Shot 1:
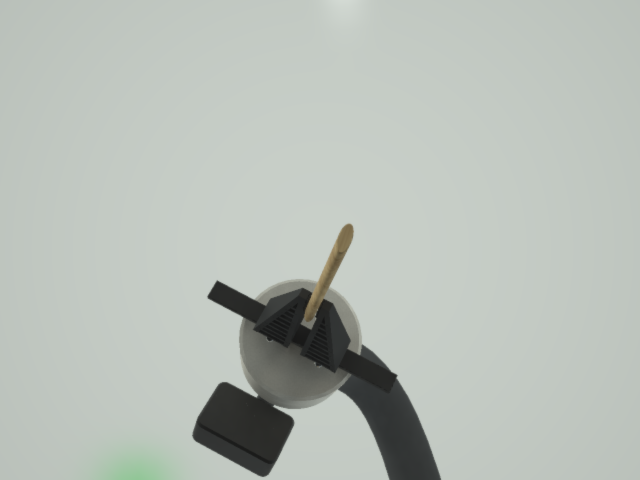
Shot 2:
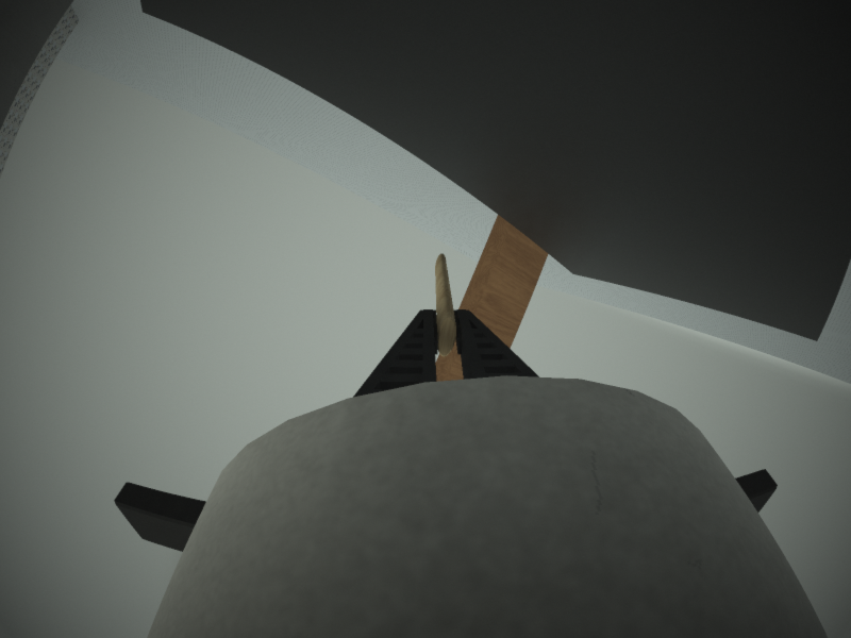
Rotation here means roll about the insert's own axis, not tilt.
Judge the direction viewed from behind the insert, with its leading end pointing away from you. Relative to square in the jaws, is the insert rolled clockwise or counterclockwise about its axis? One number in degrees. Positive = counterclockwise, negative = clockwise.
-8
